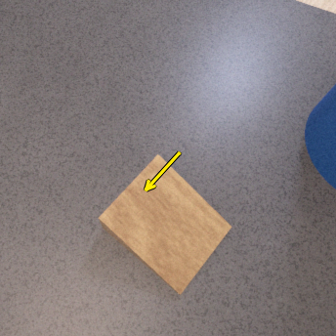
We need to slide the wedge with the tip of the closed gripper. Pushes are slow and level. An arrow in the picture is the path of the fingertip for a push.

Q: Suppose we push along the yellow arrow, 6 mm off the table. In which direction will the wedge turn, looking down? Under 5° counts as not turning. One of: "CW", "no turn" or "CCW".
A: CCW
